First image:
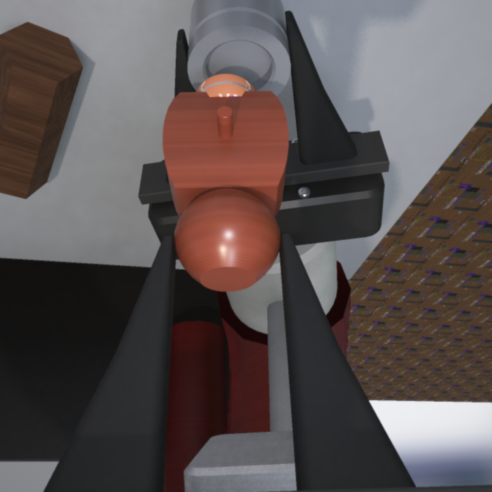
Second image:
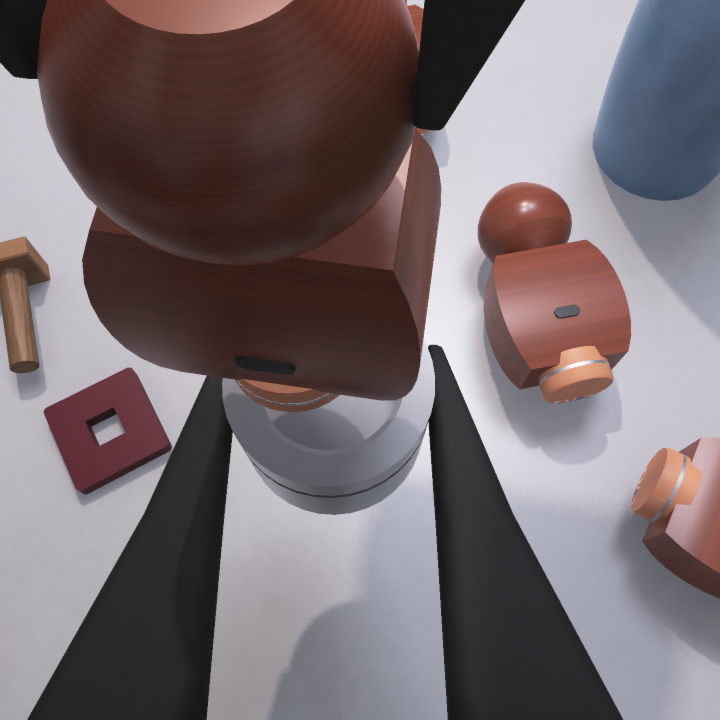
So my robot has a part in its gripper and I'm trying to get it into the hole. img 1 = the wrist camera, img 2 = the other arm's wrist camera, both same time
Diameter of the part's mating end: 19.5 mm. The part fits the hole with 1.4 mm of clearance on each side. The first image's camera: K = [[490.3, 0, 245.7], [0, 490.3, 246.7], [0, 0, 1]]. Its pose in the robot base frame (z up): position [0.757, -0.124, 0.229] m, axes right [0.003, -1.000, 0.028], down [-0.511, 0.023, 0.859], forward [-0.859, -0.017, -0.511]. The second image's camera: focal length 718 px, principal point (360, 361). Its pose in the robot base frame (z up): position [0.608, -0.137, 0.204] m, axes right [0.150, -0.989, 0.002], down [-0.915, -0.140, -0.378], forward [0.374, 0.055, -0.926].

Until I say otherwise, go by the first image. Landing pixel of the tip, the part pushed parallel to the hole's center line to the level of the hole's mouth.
(226, 71)

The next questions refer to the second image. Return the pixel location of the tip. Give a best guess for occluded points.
(295, 350)

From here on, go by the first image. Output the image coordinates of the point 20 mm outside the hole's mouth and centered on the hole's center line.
(240, 115)

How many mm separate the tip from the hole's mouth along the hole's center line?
12 mm

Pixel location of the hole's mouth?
(239, 71)

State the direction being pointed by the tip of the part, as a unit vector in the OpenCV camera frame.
[-0.03, -0.87, 0.50]

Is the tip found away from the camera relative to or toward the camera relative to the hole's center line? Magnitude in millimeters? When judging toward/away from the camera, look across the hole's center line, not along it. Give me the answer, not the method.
0 mm

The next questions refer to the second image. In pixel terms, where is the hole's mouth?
(328, 380)

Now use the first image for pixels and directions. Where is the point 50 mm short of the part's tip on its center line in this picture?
(227, 229)

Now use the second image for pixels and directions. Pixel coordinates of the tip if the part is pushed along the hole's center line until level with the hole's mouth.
(301, 377)

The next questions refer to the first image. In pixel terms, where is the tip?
(226, 96)

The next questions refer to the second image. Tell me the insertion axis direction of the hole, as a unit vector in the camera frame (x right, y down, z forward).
[0.00, 0.37, 0.93]

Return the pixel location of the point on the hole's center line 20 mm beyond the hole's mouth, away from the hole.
(322, 330)

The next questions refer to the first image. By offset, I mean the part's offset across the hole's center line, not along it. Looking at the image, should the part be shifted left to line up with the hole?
No

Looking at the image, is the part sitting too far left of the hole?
Yes

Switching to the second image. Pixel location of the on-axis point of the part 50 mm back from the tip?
(242, 113)
